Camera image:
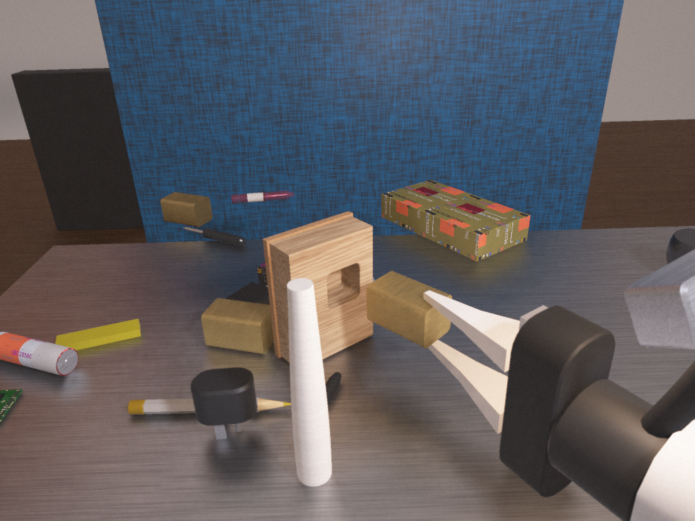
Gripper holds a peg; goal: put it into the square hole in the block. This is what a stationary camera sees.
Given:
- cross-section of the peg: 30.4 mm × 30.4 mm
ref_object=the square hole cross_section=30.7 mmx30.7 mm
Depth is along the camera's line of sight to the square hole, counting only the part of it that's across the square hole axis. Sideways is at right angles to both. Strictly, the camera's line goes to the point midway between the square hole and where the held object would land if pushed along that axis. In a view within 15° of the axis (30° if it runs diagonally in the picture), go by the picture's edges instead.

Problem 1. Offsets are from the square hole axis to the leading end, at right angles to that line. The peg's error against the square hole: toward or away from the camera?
Away
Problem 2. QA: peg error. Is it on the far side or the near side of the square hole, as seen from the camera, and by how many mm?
Far side, 9.4 mm
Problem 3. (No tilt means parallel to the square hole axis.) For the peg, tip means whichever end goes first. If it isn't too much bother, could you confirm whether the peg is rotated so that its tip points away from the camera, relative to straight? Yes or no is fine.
No
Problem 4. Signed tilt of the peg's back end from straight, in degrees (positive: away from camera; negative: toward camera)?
+6°
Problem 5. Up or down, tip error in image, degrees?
Down 5°
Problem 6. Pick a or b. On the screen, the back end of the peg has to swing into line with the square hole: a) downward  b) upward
a
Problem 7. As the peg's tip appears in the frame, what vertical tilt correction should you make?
Tip tilted up
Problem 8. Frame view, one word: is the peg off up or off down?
up
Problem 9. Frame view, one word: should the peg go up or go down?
down
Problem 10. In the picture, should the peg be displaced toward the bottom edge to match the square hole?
Yes
